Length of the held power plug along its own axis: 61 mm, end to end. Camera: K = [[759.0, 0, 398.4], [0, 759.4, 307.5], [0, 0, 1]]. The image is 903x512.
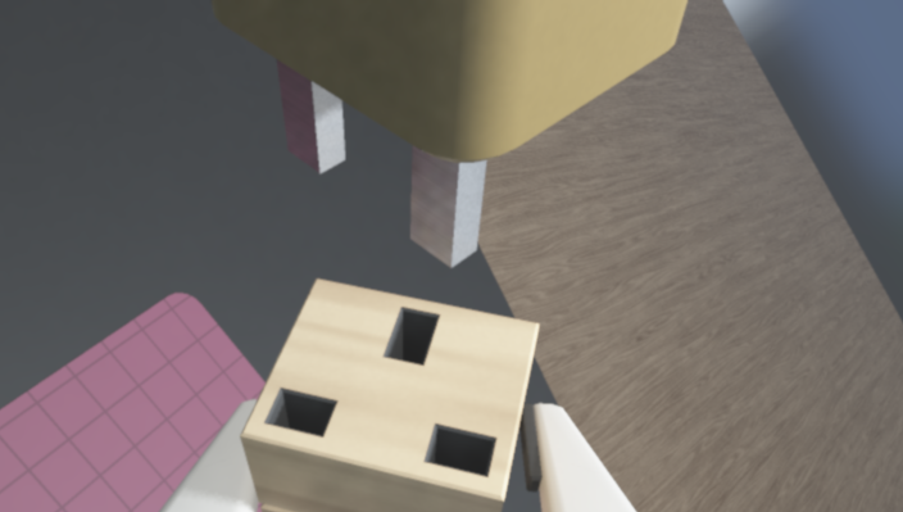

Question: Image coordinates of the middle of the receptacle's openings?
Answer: [398, 374]
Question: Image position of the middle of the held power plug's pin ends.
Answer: [432, 165]
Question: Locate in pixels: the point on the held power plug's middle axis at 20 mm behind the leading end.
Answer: [440, 11]
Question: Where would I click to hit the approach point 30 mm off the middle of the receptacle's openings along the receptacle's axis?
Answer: [398, 212]
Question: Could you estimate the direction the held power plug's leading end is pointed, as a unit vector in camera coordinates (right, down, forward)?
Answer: [0.00, 0.66, 0.75]
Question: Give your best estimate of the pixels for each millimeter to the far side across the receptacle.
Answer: 5.7
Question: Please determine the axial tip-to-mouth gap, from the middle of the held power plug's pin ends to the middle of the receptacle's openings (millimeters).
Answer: 27.5 mm
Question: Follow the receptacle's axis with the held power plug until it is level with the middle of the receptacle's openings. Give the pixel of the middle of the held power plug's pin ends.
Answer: [426, 312]
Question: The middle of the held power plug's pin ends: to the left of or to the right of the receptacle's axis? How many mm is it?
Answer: Right, 3.9 mm
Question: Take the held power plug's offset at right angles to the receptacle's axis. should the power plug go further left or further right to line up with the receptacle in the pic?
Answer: further left
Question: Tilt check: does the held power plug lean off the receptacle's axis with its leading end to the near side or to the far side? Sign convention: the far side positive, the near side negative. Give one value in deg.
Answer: 0
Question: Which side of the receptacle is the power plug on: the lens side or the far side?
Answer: the far side
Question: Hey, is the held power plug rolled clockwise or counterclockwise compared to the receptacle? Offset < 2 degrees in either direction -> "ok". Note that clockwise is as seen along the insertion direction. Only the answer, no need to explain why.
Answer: Clockwise
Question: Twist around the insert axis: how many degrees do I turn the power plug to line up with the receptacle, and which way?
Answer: 31°, counterclockwise
